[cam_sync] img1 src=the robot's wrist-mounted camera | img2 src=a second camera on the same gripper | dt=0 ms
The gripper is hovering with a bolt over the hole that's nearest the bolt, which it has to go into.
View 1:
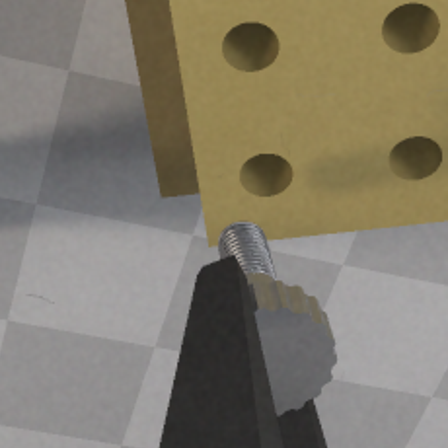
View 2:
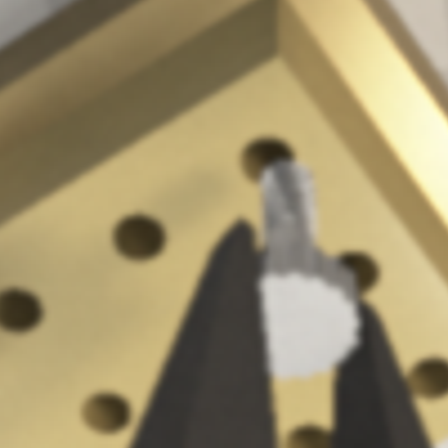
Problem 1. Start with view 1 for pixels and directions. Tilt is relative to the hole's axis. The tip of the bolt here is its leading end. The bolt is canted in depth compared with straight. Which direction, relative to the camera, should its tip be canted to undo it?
Toward the camera

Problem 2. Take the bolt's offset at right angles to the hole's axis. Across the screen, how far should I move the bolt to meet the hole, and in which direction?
3.6 mm to the right

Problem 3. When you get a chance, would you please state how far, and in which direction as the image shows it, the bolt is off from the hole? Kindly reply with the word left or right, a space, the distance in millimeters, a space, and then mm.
left 3.6 mm

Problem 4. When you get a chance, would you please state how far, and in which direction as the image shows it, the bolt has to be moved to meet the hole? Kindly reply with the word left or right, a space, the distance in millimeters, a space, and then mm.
right 3.6 mm

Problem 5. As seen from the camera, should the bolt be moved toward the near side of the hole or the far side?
near

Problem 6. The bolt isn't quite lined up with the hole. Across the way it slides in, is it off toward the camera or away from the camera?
away

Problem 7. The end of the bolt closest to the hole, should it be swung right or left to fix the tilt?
It should be swung right.

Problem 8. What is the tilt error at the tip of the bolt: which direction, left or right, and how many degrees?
Left, 5°
